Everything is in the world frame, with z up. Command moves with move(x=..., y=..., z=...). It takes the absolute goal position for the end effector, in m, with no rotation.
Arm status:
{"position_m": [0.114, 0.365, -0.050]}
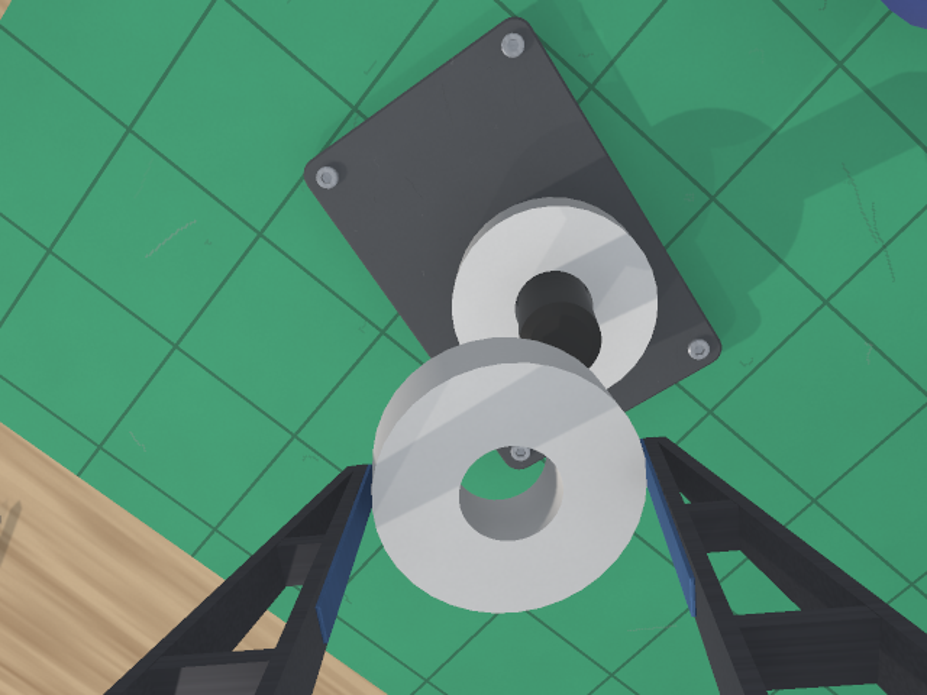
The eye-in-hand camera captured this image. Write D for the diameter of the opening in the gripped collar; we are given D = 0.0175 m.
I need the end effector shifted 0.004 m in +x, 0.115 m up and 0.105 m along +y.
move(x=0.118, y=0.470, z=0.065)
